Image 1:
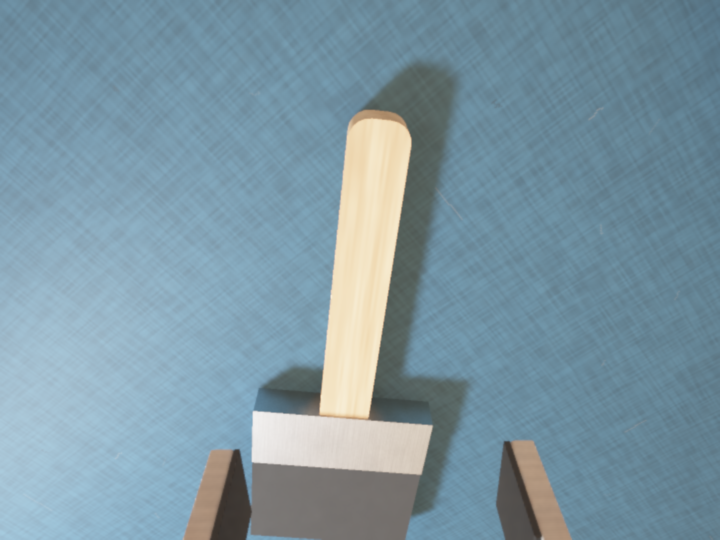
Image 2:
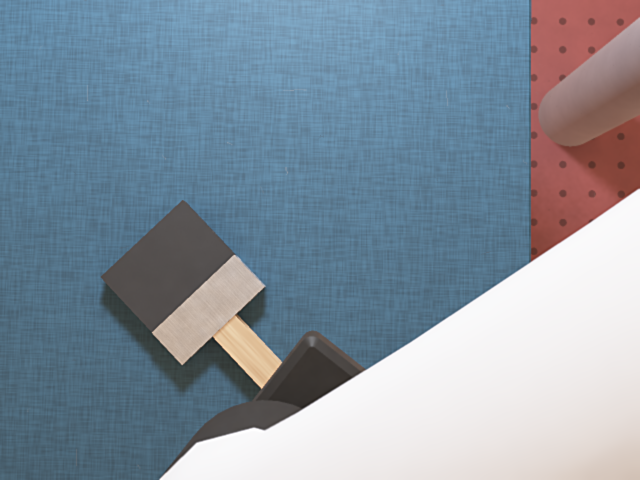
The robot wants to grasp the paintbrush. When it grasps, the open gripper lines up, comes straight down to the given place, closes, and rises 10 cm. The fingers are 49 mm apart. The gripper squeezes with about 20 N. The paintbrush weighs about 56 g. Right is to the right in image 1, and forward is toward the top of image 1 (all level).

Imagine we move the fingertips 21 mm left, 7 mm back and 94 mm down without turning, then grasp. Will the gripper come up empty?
Yes.

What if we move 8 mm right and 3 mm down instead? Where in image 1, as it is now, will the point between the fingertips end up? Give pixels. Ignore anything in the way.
(412, 465)
